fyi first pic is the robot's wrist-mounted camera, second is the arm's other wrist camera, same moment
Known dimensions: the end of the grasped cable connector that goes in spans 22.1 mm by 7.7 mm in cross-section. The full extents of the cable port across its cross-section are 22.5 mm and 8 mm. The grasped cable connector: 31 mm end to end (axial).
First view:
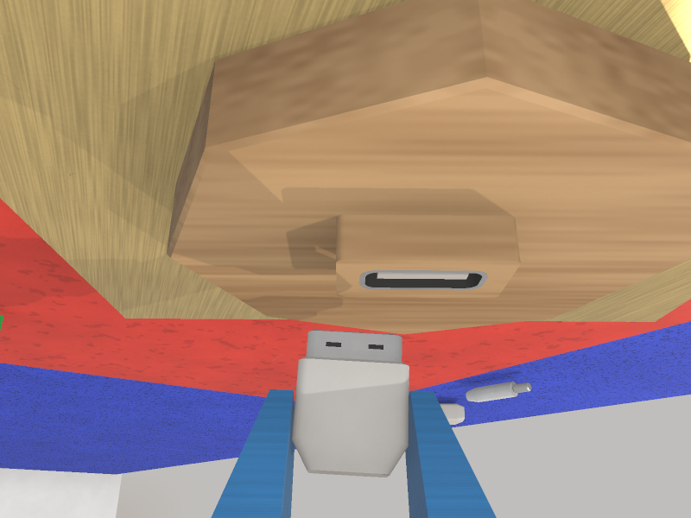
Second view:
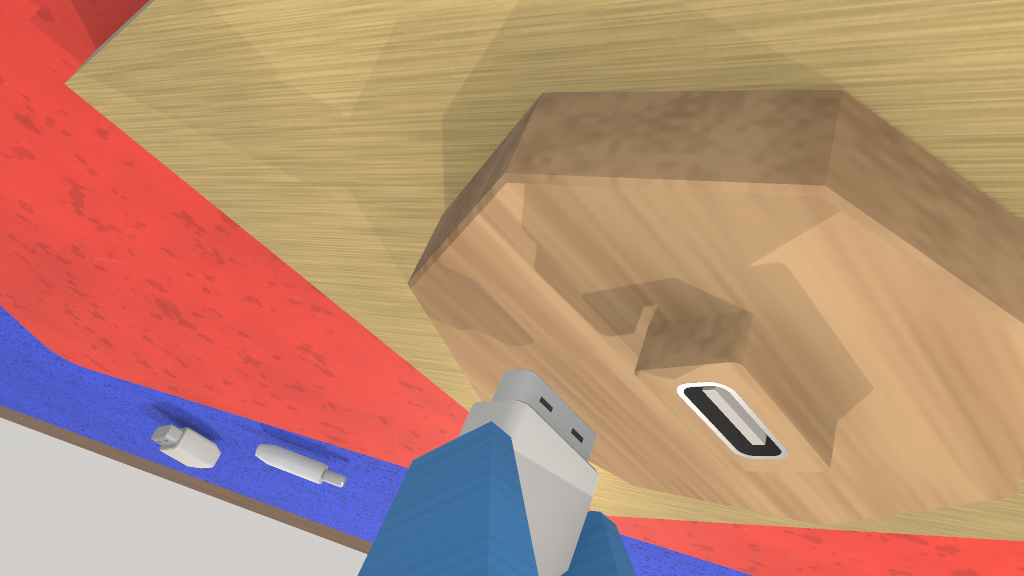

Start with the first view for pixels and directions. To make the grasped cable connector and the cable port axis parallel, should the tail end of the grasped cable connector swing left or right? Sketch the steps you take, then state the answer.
Leading end at (354, 336)
30 mm back along its center line: (348, 469)
If it were straight, that would be at (355, 469)
The difference has a component of 6.7 px left
At about 4.6 px/mm, that's 6.7 / 4.6 = 1.5 mm
Its tail end leans asin(1.5 / 30) = 3° that way, so its leading end points right
Answer: Right
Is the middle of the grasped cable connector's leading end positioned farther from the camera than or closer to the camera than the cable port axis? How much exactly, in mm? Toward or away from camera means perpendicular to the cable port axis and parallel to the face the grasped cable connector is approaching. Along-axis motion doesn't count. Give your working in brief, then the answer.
The first view: leading end at (354, 336), cable port at (422, 280)
The second view: leading end at (551, 405), cable port at (733, 422)
Let g be the gap along the axis, d the offset away from the first view's camera, and s the offset to the right in the first view
s ≈ -14.8 mm
In the first view it looks 12.6 mm out along the axis: 0.93 g + 0.37 d + 0.02 s = 12.6
In the second view it looks -31.1 mm across the axis (right is positive): -0.8 d + 0.61 s = -31.1
Solving: g = 2.9 mm, d = 27.6 mm
Answer: 27.6 mm farther
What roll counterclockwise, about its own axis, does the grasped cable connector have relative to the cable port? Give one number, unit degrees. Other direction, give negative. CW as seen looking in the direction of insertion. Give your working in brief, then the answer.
Across its leading end, its midline runs from (308, 333) to (401, 339)
Matched to the cable port, that would run from (308, 334) to (401, 339)
So it's rolled about 1° clockwise
Answer: -1
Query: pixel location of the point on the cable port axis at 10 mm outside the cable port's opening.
(425, 329)
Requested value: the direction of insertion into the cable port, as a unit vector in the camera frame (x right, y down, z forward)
[0.00, -0.91, 0.41]
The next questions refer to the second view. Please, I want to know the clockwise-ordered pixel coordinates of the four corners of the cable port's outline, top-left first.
(678, 387), (722, 384), (786, 455), (742, 455)
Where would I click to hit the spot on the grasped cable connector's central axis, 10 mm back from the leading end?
(532, 453)
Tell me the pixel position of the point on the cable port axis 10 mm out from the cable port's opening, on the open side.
(721, 477)
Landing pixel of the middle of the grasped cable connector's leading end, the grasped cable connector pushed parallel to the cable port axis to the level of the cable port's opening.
(556, 391)
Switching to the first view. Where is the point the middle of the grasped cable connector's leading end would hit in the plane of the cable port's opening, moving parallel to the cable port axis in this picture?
(354, 325)
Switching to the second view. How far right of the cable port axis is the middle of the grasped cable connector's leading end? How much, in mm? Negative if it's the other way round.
-30.3
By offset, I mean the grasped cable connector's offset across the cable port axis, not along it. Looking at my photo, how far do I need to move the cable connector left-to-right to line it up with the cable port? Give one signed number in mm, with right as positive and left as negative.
+30.3 mm
